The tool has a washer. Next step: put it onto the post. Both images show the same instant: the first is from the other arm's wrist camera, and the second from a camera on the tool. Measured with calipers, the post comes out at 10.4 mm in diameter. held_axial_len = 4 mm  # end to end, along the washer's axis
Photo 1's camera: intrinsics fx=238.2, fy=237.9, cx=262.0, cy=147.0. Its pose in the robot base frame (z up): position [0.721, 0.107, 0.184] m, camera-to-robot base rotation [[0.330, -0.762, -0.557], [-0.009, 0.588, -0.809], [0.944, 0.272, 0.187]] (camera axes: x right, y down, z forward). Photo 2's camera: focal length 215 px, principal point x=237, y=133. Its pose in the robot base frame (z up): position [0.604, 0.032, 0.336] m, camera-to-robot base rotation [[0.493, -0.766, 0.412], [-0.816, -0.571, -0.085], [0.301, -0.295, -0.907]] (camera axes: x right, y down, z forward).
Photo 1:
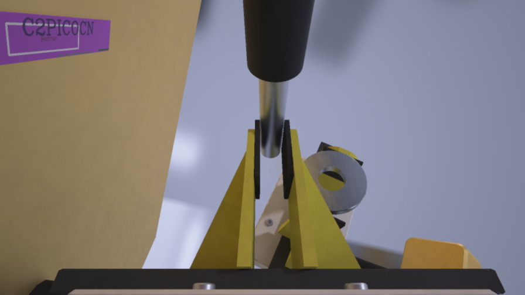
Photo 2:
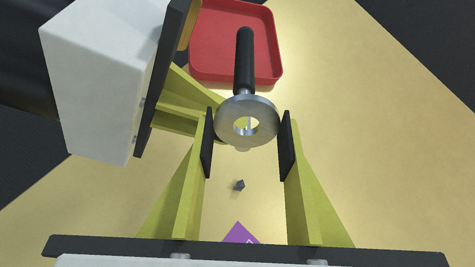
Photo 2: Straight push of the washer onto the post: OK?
No. Swing the washer's back end 7° away from the camera, pivoting on its leading end. Shift the washer 1.9 mm left and 32.5 mm away from the camera. Then guide it straight on.
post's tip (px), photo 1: x=270, y=149
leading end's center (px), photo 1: x=331, y=178
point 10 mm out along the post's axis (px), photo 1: x=269, y=158
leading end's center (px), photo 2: x=246, y=120
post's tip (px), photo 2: x=242, y=147
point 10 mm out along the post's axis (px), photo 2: x=242, y=161
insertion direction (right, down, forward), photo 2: [0.03, -0.80, 0.60]
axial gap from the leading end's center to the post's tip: 5.0 mm
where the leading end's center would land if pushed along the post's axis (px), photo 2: x=246, y=112
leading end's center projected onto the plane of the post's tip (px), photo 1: x=334, y=173
